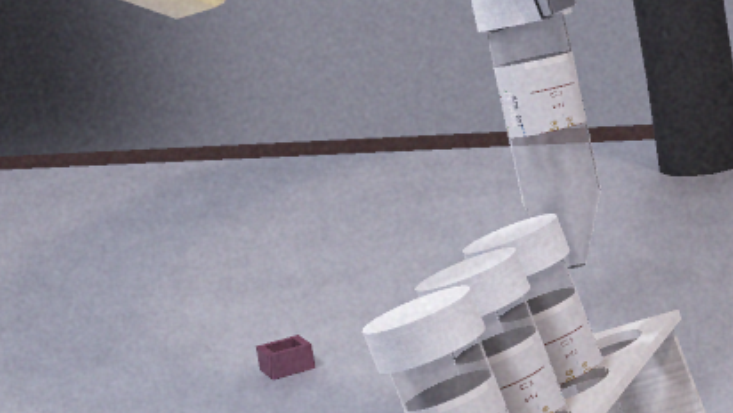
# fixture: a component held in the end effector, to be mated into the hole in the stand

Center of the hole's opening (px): (604, 346)
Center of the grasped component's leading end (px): (576, 266)
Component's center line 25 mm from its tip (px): (562, 197)
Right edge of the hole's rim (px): (641, 331)
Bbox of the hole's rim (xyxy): [566, 329, 641, 364]
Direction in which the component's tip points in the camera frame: [0.20, 0.98, 0.08]
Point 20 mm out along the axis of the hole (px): (584, 295)
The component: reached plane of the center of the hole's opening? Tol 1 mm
No
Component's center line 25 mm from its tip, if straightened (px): (551, 200)
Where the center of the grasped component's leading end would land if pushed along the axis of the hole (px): (607, 347)
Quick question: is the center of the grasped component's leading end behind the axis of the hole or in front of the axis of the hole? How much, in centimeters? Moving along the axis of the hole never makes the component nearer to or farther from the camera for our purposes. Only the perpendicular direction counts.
Can't tell exactly from this view: probably between 0.80 cm in front and 0.40 cm behind. I'd look again from closer, or from another side.
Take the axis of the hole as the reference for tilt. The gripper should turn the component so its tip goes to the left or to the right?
So the tip goes to the right.
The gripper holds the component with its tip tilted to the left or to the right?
The tip is tilted to the left.
